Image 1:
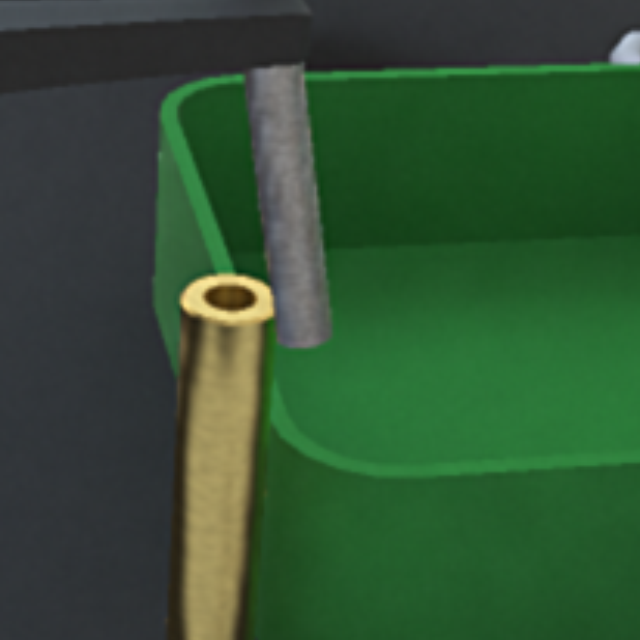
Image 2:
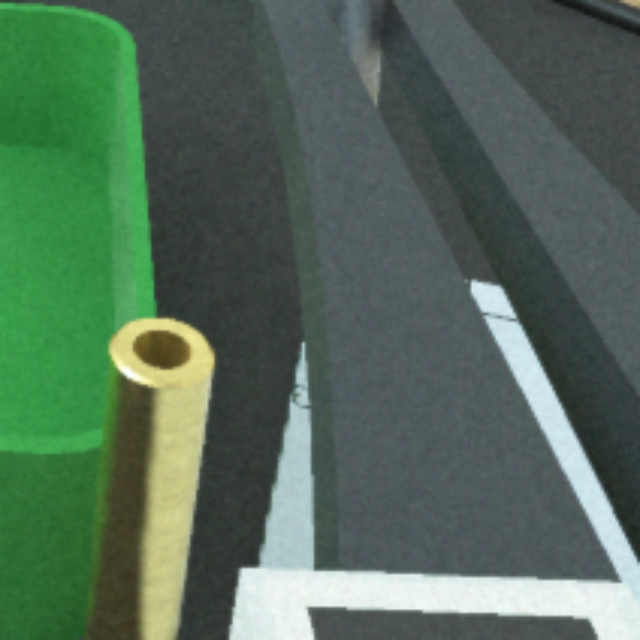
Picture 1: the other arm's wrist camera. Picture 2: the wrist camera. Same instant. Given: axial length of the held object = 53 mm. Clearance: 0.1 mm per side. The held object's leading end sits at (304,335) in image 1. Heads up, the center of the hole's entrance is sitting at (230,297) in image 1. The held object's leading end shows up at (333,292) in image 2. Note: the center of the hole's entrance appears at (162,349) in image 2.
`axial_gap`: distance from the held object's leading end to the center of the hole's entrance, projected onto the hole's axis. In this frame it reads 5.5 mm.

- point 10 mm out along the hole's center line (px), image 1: (234,217)
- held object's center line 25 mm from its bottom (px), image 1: (277,106)
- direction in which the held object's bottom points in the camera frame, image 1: [0.12, 0.89, 0.43]
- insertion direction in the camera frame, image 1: [-0.06, 0.86, 0.51]
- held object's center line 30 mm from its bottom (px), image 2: (346,65)
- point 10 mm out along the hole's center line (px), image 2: (170,271)
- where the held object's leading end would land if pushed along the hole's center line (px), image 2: (326,333)
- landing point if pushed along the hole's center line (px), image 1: (301,380)

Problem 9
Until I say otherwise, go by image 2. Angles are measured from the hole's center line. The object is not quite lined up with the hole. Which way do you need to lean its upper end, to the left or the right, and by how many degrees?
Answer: To the right, 5°

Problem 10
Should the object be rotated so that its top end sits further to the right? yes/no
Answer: yes

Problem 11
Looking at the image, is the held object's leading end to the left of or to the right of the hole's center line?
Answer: right

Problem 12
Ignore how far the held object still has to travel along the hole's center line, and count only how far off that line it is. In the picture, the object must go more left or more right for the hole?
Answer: More left

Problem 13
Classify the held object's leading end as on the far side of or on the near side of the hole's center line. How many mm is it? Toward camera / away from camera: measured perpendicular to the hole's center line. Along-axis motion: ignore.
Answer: far side, 7.6 mm

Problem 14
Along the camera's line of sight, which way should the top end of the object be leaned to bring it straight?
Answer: Away from the camera

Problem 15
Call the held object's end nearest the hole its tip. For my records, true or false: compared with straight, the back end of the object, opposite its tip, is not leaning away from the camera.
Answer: True
